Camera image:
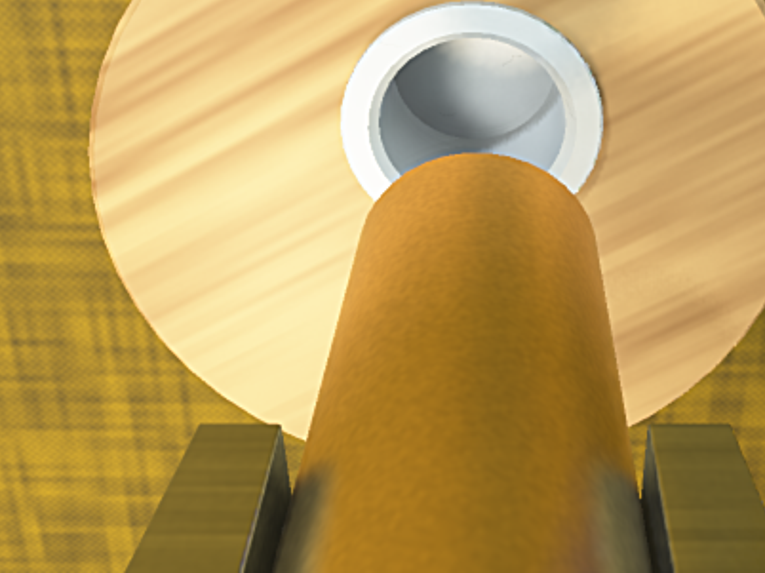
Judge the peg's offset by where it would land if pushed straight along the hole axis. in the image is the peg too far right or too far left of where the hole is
too far right
